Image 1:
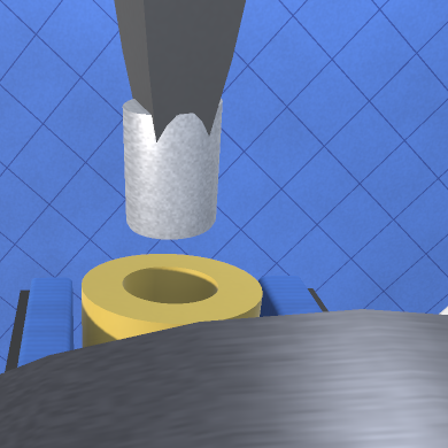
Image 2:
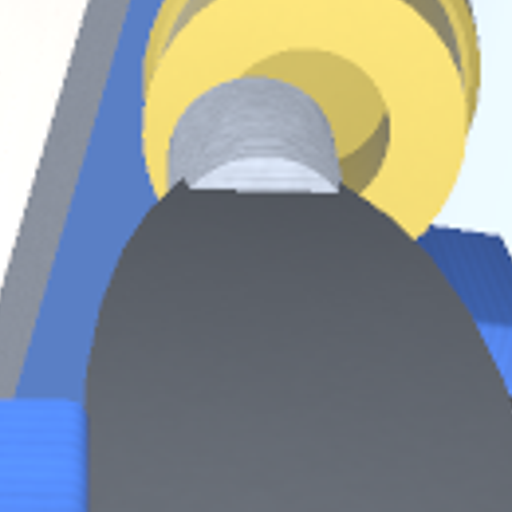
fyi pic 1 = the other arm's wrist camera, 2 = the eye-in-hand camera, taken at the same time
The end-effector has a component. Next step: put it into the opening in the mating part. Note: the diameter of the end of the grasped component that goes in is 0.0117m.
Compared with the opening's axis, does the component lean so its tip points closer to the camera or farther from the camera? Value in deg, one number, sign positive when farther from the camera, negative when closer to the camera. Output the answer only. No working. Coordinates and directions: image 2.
-4
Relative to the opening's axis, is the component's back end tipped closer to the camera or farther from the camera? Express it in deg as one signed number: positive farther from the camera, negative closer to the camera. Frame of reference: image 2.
4
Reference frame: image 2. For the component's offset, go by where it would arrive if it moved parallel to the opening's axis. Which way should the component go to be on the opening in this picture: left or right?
right
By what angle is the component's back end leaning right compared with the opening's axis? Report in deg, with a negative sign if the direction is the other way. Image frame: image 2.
6
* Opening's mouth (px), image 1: (169, 283)
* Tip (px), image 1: (170, 221)
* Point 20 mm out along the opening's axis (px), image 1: (178, 128)
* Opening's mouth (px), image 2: (302, 133)
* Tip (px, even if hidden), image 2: (250, 154)
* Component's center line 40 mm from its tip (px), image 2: (278, 433)
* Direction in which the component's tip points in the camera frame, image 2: [0.09, -0.53, 0.84]
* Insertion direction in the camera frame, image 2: [0.19, -0.46, 0.87]
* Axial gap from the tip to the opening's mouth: 7.6 mm
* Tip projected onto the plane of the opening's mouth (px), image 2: (256, 123)
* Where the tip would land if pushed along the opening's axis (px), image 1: (167, 274)
